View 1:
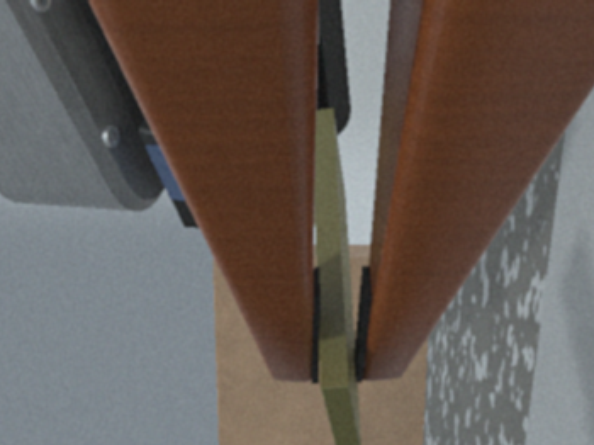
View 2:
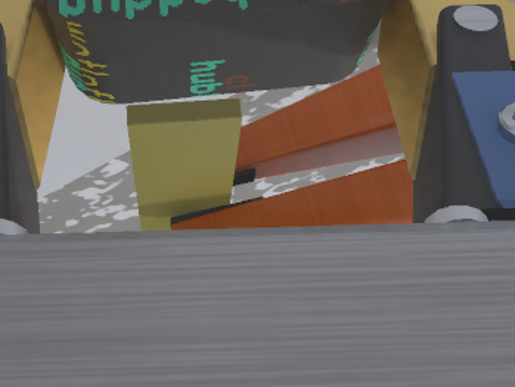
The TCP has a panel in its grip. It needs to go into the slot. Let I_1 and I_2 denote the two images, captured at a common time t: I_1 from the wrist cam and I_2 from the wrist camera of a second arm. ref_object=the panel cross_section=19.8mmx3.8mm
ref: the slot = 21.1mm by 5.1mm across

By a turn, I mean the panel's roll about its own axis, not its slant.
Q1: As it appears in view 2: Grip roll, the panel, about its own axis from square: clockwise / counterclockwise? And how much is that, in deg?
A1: Clockwise, 9°

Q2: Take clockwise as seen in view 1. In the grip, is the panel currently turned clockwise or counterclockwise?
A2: Counterclockwise

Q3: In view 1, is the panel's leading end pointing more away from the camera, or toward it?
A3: Away
